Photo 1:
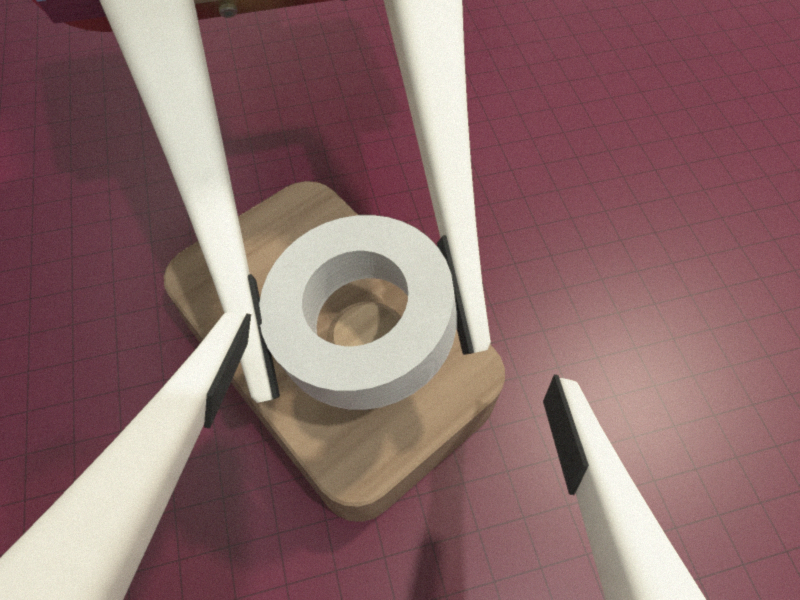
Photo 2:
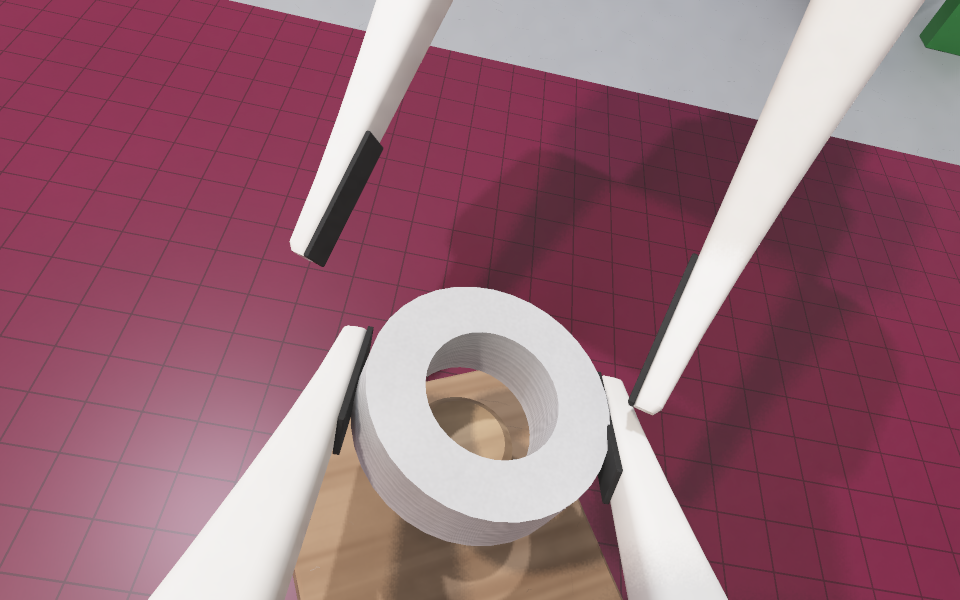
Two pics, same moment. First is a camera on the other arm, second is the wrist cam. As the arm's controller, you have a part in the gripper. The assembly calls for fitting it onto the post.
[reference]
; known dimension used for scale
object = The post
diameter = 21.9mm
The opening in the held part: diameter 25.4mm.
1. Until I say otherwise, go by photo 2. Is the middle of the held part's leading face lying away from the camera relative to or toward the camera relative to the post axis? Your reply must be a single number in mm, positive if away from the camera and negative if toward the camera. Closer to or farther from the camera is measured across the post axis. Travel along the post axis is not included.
0

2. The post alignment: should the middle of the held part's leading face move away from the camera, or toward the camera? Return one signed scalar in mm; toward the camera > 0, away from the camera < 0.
0
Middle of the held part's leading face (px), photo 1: [365, 321]
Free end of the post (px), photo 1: [367, 334]
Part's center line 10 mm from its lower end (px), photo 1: [357, 303]
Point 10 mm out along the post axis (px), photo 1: [366, 316]
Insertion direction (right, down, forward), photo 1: [-0.02, 0.49, 0.87]
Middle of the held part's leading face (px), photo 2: [469, 424]
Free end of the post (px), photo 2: [461, 439]
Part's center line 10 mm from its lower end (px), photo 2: [486, 402]
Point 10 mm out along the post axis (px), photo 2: [470, 416]
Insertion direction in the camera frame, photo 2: [-0.18, 0.60, 0.78]
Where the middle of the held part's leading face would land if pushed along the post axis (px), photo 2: [463, 440]
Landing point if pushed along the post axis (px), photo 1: [366, 334]
